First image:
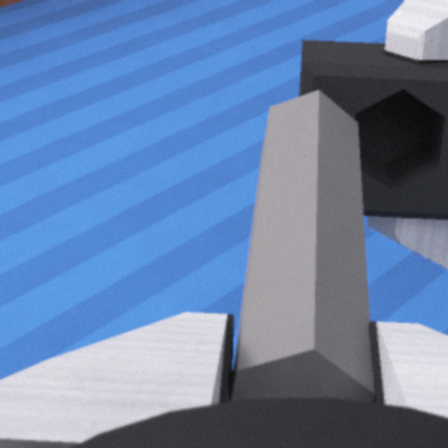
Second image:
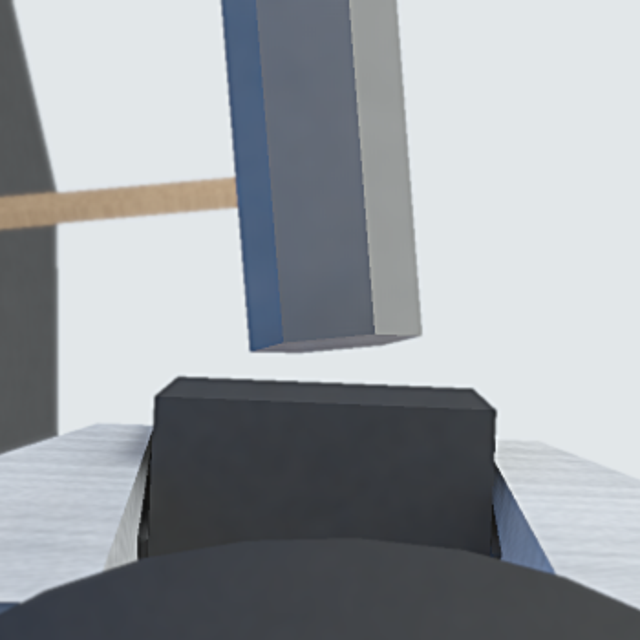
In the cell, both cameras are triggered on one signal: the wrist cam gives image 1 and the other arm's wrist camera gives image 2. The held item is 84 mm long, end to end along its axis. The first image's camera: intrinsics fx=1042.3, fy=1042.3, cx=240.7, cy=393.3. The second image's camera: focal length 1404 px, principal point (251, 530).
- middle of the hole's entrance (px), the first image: (397, 140)
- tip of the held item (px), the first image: (308, 139)
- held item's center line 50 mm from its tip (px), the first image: (303, 271)
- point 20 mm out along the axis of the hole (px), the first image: (408, 172)
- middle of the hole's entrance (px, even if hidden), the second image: (331, 387)
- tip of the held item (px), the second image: (335, 344)
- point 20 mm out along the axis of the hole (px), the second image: (341, 175)
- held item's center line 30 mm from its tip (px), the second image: (312, 61)
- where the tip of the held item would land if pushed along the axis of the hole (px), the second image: (333, 393)
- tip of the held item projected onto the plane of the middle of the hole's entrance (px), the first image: (308, 131)

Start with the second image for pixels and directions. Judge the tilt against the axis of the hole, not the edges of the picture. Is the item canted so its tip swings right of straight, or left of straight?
Right

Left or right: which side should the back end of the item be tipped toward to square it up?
Right

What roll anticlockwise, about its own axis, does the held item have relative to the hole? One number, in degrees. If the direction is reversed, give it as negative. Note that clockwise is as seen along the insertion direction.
-7.3

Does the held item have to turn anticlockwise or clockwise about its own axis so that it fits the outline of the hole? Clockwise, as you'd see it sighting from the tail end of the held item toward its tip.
anticlockwise

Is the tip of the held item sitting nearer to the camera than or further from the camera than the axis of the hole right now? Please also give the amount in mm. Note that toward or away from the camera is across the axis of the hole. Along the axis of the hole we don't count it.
further, 16.9 mm

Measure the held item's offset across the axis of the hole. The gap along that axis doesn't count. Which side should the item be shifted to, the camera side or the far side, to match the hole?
The camera side, 16.9 mm.
